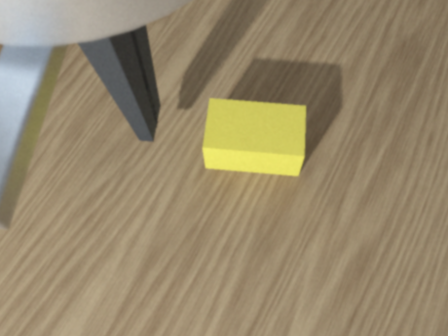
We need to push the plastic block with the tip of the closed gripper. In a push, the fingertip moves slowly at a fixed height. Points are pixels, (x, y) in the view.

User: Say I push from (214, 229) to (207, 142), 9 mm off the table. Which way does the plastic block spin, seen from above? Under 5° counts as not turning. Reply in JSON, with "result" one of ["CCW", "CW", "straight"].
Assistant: {"result": "CW"}
